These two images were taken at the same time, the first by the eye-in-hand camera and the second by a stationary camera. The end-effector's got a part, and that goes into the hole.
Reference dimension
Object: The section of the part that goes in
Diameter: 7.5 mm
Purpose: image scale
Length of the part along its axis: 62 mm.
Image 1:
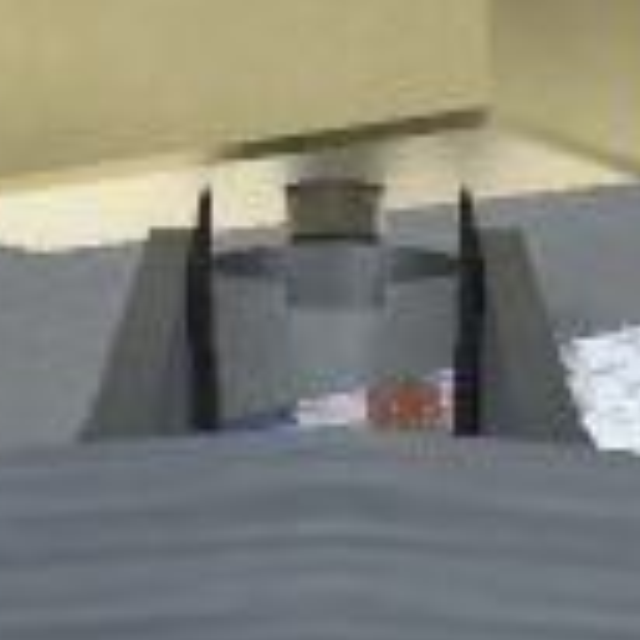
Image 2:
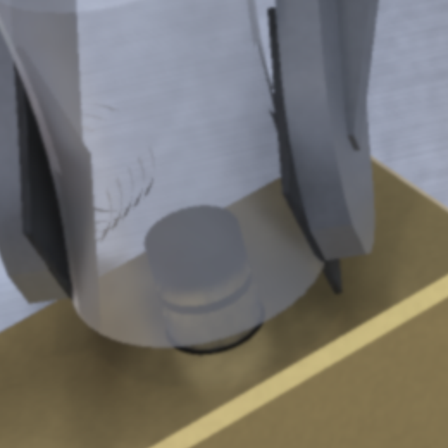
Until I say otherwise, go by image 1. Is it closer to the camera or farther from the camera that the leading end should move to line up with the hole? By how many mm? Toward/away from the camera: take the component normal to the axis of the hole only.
0.0 mm
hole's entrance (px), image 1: x=334, y=190
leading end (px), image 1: x=335, y=192
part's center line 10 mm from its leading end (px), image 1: x=335, y=323
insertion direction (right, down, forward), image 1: [0.01, -0.95, 0.30]
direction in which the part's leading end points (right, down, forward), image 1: [0.01, -0.95, 0.30]
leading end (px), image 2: x=215, y=321
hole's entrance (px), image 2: x=215, y=323
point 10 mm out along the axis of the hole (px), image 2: x=187, y=221
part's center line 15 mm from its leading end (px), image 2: x=172, y=166
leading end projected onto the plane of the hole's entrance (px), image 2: x=215, y=323
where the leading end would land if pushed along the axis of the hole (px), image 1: x=335, y=190
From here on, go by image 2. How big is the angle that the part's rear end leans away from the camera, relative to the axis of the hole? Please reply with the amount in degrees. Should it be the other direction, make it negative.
0
